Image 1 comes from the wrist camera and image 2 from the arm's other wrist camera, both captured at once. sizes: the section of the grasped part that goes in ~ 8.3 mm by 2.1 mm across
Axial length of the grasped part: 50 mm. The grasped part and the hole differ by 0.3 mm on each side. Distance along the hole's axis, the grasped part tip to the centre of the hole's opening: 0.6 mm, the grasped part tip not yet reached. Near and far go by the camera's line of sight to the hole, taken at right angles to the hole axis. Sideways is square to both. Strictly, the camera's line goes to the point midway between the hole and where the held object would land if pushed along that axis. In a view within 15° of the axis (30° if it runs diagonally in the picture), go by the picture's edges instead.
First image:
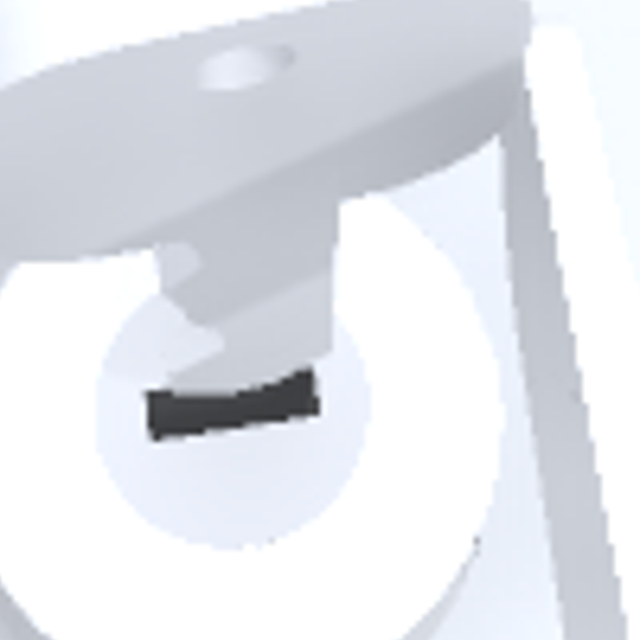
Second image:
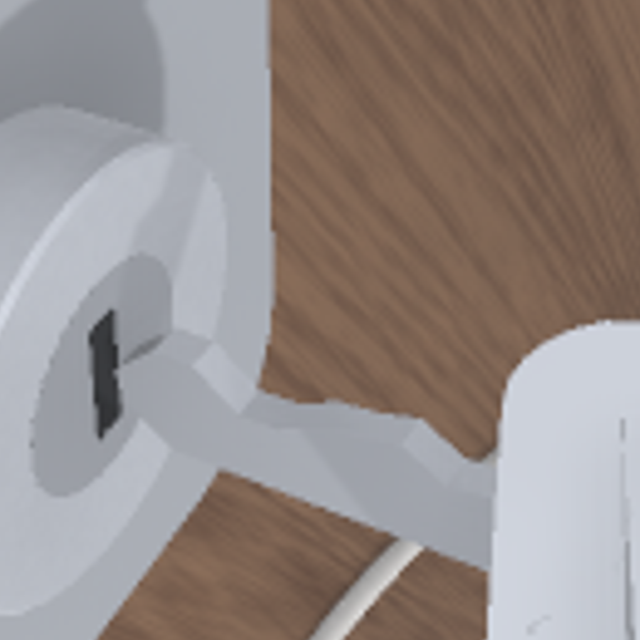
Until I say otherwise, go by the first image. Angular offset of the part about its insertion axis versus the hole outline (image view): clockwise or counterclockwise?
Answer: counterclockwise

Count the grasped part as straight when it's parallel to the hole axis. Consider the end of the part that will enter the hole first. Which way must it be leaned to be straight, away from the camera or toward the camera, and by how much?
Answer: Toward the camera, 6°

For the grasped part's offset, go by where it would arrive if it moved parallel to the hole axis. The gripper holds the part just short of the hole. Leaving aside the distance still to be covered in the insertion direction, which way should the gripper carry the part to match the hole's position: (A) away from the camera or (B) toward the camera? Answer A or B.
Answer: B

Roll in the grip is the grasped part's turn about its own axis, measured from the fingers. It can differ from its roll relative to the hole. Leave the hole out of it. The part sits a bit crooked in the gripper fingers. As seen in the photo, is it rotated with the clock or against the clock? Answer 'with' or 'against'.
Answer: against

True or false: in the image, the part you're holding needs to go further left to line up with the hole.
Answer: True

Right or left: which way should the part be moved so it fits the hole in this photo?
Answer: left

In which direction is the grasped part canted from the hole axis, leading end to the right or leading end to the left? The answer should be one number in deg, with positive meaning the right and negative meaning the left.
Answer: 2
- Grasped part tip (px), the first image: (247, 367)
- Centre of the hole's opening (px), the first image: (232, 403)
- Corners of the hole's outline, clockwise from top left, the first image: (144, 391), (313, 366), (321, 416), (149, 442)
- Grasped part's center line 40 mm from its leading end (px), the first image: (237, 83)
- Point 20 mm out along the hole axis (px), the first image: (243, 240)
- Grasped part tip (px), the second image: (129, 372)
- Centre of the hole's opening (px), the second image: (105, 374)
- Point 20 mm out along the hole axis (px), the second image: (424, 477)
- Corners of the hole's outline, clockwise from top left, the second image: (113, 303), (121, 414), (97, 443), (87, 332)
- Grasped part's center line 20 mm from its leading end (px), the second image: (429, 485)
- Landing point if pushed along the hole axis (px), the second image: (120, 369)
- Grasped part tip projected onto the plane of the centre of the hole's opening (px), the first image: (247, 372)
